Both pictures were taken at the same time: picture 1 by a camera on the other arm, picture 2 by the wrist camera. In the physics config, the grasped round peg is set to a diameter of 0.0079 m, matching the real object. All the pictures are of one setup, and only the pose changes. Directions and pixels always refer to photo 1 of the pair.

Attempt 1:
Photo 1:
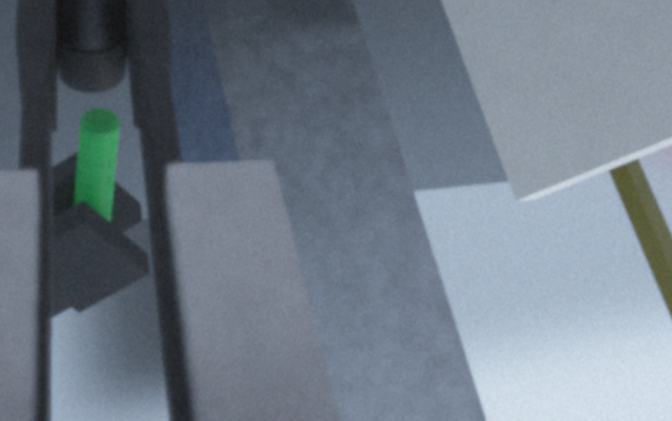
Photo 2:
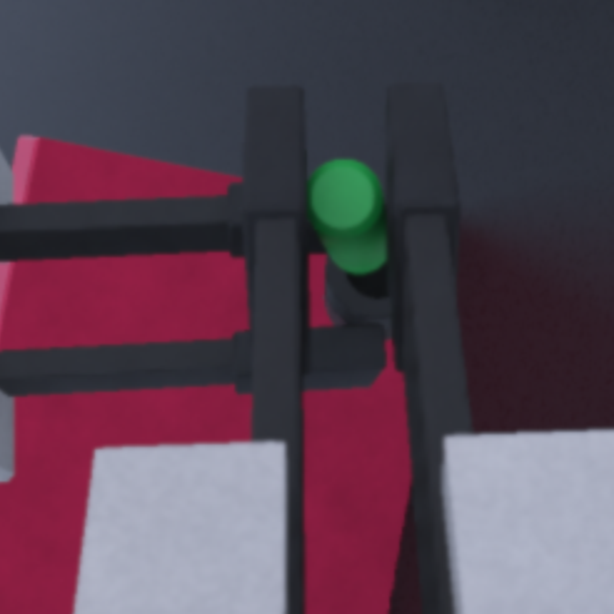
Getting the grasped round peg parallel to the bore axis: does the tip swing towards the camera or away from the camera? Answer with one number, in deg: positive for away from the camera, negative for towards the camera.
-5

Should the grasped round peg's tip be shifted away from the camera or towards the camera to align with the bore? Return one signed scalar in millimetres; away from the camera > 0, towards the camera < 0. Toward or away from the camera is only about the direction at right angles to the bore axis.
2.4
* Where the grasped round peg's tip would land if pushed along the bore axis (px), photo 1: (99, 79)

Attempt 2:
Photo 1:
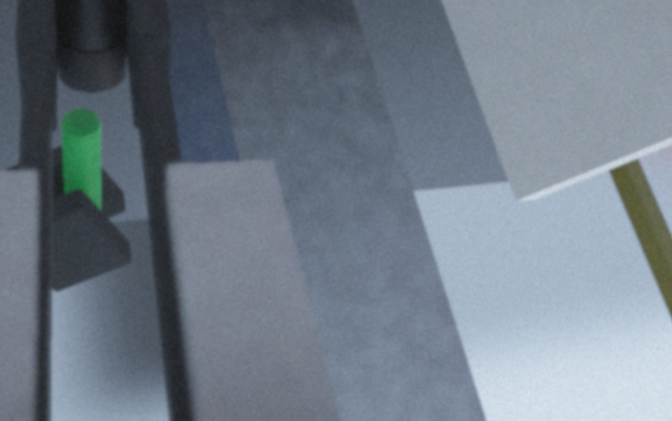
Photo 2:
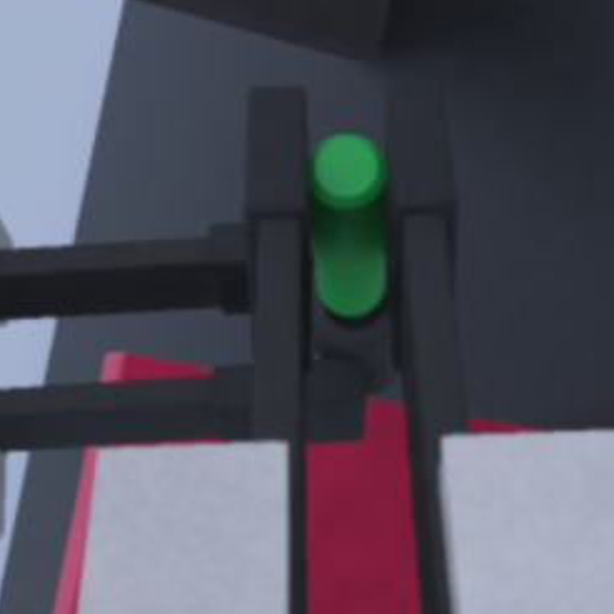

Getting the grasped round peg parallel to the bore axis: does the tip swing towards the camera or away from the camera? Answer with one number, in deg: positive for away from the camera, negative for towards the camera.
2

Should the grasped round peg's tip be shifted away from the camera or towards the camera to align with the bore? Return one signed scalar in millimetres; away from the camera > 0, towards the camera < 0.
0.2
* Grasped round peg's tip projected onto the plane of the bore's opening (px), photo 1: (79, 72)
